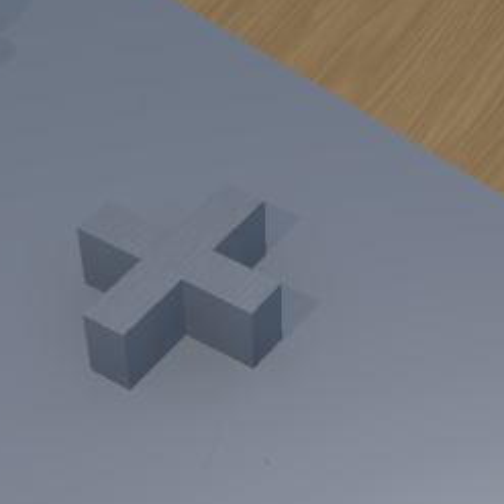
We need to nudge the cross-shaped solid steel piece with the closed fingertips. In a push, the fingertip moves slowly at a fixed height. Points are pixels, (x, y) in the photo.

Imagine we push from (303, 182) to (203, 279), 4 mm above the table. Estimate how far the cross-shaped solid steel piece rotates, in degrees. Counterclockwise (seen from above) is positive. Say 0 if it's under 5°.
0
